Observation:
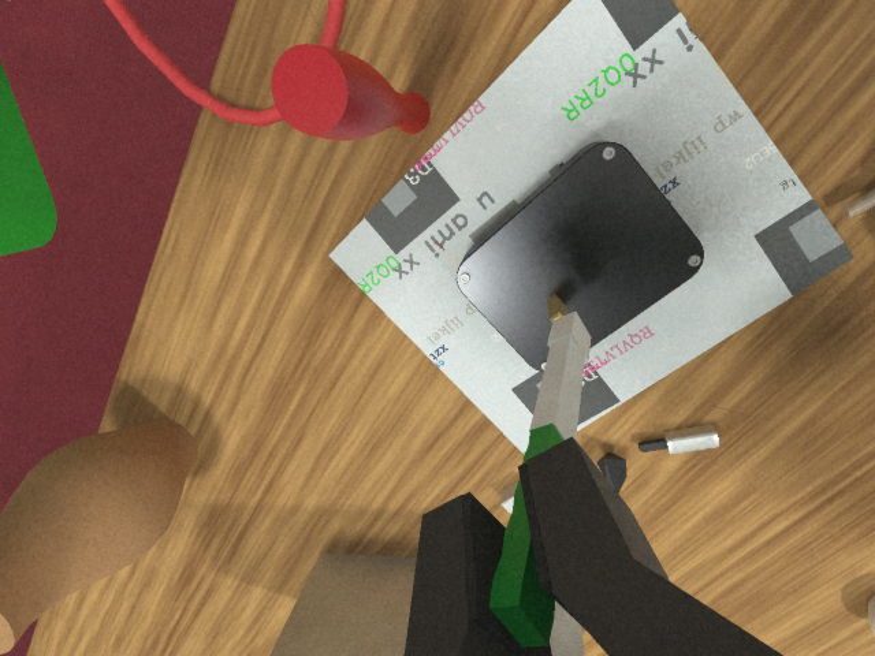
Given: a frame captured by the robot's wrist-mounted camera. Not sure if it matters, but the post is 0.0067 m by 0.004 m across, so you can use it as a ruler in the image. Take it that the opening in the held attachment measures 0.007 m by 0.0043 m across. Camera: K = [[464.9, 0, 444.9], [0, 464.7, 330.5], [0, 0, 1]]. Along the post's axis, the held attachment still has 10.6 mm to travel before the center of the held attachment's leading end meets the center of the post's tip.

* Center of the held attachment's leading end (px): (572, 329)
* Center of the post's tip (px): (560, 323)
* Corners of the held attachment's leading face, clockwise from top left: (552, 320), (575, 310), (591, 338), (568, 347)
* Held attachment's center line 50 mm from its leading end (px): (554, 424)
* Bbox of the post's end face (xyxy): [553, 316, 567, 330]
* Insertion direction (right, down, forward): [0.15, -0.38, 0.91]
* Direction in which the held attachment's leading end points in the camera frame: [0.31, -0.45, 0.84]
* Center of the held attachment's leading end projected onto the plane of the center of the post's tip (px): (569, 317)
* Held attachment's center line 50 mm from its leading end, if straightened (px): (592, 412)
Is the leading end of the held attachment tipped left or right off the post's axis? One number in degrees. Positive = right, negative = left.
10
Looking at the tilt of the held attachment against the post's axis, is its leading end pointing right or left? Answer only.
Right
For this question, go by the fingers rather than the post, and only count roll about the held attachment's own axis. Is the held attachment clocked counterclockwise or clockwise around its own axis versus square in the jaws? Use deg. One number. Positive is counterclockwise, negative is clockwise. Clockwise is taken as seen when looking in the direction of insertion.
-3
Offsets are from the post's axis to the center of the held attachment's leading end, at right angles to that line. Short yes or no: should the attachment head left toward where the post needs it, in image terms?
Yes
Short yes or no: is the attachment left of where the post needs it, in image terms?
No
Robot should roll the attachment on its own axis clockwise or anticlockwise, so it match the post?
anticlockwise
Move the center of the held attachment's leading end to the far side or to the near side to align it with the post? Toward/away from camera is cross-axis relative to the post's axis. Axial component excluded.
Far side
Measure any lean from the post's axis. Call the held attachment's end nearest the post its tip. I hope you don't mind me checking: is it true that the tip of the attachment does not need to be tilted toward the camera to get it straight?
Yes
